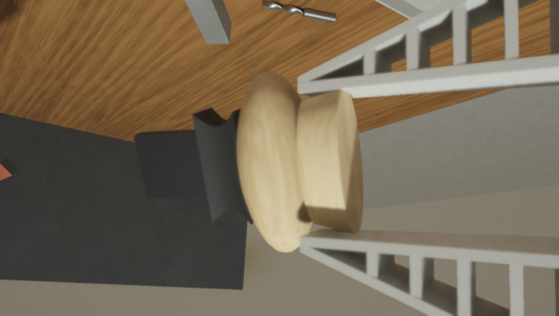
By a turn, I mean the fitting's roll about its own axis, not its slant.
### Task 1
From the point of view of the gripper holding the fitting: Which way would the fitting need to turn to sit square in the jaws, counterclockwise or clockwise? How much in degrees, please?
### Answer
clockwise, 17.3°

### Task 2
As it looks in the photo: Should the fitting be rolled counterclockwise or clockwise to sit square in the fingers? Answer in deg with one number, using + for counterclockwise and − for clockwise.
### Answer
-17.3

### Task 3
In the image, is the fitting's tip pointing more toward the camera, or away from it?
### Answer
away

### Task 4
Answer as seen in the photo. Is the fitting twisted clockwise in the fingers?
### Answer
no
